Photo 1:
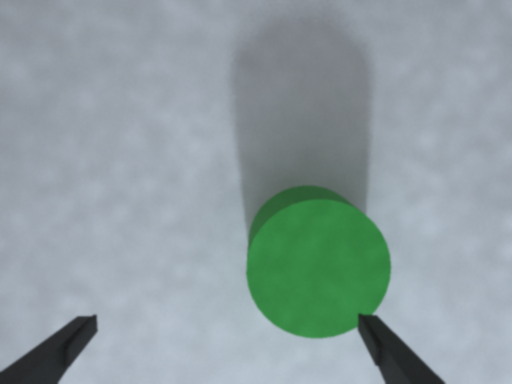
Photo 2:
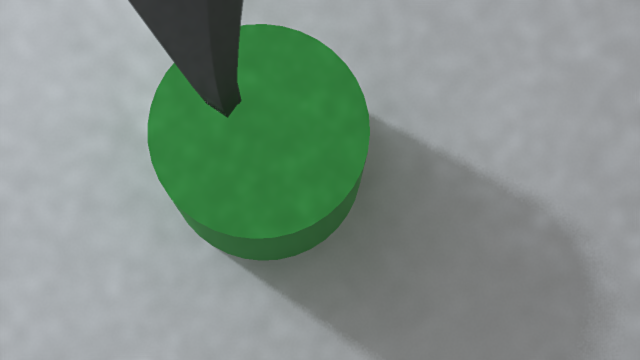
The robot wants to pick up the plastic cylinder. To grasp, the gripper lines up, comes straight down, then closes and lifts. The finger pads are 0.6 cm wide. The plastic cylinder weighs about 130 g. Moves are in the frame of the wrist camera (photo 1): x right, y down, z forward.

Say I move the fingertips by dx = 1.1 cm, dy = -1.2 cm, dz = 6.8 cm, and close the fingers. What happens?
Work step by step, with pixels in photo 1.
Open fingertips: (171, 256) and (345, 255)
Their height above the table: 2.3 cm
Way in: a finger hits the plastic cylinder at (358, 263).
Answer: A finger hits the plastic cylinder on the way in.

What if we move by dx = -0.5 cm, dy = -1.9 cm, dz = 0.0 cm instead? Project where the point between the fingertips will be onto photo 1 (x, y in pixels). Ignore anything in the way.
(213, 265)

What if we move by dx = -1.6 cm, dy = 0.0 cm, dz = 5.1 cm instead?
(201, 286)

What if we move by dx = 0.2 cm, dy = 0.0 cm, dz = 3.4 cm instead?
(237, 296)

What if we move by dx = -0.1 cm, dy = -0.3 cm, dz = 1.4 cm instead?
(228, 300)

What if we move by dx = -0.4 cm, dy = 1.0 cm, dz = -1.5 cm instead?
(209, 369)
